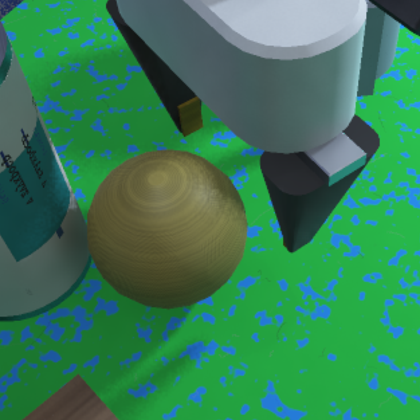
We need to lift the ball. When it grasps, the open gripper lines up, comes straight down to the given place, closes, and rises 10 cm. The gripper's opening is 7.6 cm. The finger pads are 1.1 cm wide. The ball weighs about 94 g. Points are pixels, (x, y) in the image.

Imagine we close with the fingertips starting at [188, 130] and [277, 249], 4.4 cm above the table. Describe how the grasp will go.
It slips out as the fingers close.
